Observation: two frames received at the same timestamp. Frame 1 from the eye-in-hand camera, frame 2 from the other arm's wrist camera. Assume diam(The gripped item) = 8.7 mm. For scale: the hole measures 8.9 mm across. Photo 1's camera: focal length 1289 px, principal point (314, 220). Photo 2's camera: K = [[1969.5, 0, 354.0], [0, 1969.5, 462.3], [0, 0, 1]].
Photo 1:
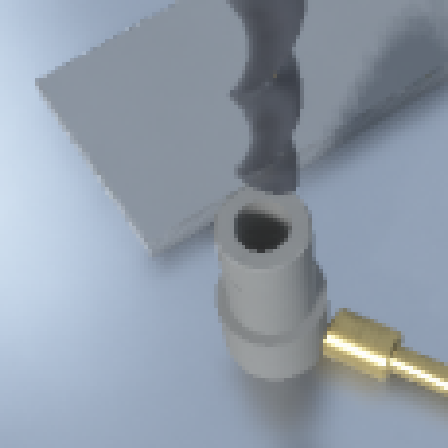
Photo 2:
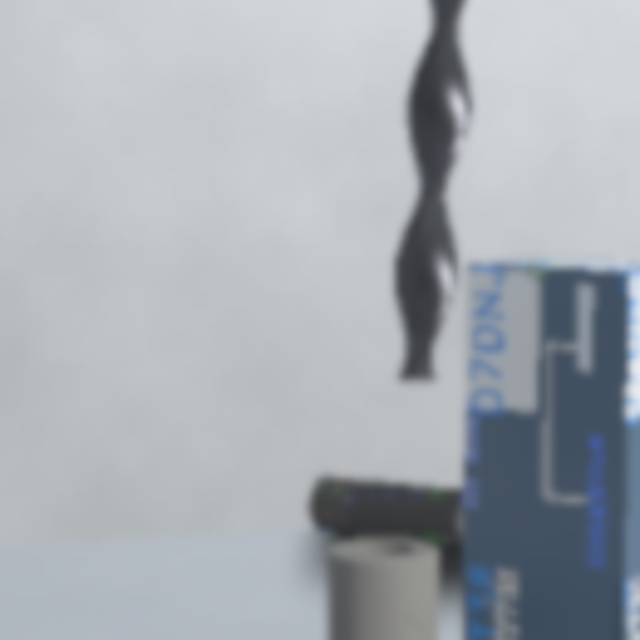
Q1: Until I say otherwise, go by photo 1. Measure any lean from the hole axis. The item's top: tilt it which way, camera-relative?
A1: Away from the camera.
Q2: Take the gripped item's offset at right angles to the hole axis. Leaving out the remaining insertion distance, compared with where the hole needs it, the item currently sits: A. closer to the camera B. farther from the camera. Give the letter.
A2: A
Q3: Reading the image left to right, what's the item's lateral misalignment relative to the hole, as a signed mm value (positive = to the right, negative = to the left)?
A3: +1.4 mm
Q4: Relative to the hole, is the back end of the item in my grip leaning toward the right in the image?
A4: Yes
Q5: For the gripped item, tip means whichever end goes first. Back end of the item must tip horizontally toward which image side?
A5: Left
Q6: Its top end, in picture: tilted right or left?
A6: right
